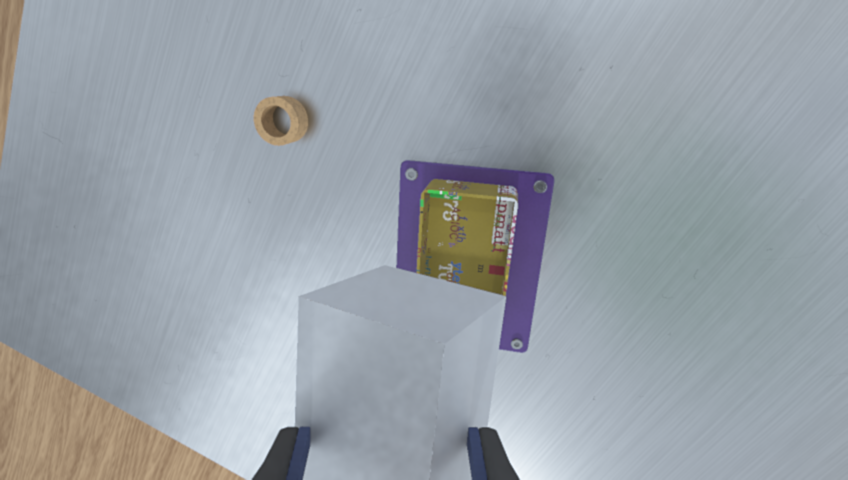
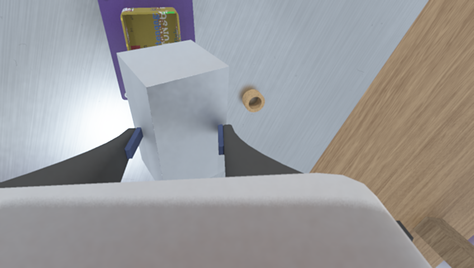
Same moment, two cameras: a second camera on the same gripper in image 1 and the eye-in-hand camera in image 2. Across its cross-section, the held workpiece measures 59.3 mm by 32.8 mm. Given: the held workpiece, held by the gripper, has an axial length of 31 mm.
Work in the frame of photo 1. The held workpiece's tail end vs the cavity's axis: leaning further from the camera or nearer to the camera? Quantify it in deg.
4° nearer

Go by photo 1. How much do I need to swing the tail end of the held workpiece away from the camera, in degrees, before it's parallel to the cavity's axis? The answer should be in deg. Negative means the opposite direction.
4

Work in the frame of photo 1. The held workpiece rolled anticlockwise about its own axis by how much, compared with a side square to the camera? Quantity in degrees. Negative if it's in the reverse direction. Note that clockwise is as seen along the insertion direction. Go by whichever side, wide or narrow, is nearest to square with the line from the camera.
36

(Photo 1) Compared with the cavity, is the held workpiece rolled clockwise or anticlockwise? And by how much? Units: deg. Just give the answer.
0°

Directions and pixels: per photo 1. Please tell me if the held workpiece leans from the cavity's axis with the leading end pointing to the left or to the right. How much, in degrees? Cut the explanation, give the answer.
20° right

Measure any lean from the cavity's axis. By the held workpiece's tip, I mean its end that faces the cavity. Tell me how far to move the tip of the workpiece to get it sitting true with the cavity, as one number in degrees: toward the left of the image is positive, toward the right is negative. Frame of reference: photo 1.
20°

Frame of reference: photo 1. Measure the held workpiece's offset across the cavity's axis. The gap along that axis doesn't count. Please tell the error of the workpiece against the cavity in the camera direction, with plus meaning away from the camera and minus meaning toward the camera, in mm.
+1.0 mm
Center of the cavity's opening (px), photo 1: [461, 270]
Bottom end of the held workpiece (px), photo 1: [429, 390]
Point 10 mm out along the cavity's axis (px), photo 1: [459, 280]
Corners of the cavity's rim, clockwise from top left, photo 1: [424, 192], [514, 201], [496, 341], [415, 330]
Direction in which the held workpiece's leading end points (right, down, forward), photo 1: [0.48, -0.16, 0.86]
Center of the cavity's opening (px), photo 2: [156, 59]
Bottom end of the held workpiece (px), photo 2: [164, 104]
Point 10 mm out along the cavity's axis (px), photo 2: [157, 64]
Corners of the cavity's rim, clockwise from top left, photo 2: [121, 14], [176, 13], [184, 95], [139, 100]
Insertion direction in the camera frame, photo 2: [-0.29, -0.53, 0.79]
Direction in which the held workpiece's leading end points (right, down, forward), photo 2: [-0.59, -0.55, 0.59]
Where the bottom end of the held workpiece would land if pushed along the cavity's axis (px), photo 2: [157, 58]
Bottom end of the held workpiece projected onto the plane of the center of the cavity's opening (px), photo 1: [461, 272]

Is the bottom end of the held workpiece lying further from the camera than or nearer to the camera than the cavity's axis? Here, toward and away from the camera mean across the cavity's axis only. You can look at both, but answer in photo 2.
Nearer
